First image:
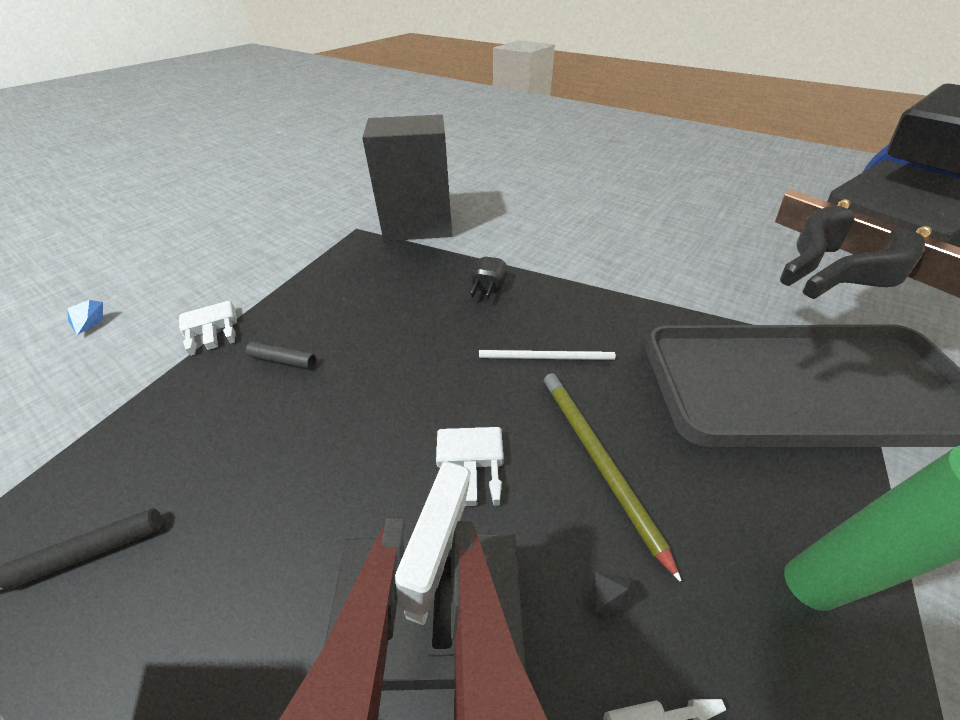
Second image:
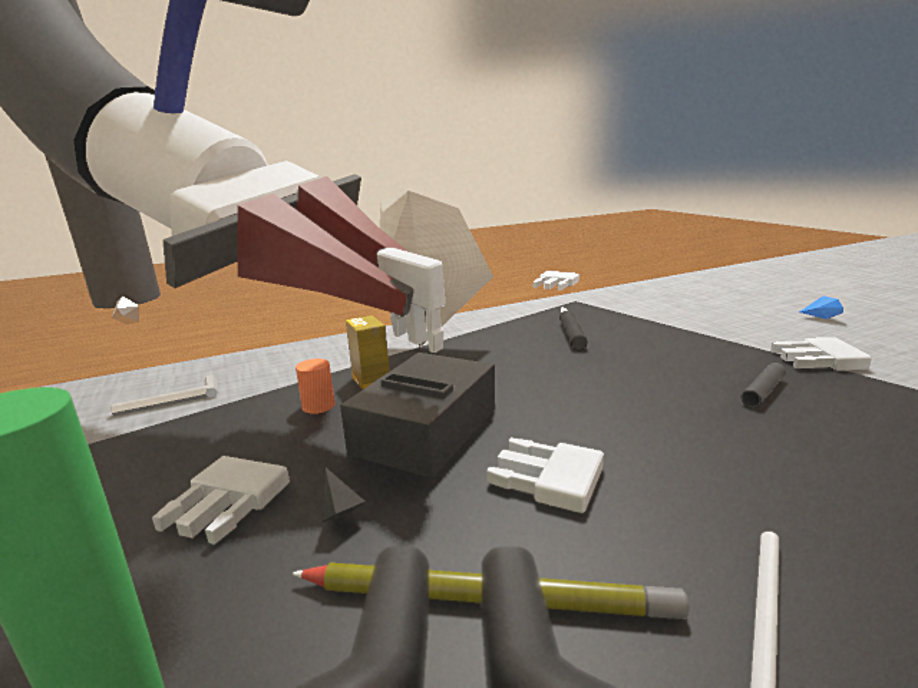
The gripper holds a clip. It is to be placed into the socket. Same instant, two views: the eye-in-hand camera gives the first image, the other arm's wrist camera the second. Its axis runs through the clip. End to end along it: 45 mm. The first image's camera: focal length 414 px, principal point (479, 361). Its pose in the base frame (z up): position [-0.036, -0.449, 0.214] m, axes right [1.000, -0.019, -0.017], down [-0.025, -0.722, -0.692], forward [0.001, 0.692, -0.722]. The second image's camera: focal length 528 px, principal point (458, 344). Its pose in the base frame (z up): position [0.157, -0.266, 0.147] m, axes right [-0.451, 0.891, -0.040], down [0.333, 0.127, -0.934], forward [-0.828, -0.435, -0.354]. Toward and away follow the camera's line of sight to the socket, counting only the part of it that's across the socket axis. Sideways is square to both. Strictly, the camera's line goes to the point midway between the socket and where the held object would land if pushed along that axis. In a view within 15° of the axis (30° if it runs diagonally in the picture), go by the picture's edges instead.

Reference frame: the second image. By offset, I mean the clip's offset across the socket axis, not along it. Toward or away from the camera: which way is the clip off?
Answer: Away from the camera
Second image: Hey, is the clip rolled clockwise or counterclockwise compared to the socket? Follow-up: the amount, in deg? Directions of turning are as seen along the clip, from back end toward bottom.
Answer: clockwise, 18°
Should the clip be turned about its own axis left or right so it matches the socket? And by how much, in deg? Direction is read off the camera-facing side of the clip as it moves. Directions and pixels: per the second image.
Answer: right, 18°
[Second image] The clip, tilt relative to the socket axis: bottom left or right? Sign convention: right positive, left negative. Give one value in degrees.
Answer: 2
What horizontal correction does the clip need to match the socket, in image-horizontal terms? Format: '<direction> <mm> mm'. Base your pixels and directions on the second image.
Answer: left 2.5 mm
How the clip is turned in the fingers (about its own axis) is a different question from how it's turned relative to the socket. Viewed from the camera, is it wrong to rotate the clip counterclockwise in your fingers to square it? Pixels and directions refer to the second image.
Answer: No
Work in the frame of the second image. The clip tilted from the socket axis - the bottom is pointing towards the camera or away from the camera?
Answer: away
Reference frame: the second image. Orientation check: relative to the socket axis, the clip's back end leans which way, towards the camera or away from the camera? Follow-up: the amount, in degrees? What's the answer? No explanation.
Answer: towards, 7°
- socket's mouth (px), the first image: (443, 595)
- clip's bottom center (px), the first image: (431, 575)
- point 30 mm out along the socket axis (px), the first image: (436, 570)
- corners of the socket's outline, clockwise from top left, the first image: (436, 550), (454, 549), (452, 648), (431, 649)
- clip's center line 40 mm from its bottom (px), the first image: (436, 526)
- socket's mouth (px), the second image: (416, 381)
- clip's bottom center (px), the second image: (418, 341)
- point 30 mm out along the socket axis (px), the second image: (412, 326)
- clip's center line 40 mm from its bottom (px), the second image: (409, 266)
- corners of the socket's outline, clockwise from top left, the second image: (384, 379), (392, 373), (449, 384), (442, 390)
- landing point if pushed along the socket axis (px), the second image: (420, 379)
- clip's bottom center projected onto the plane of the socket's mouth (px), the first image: (437, 592)
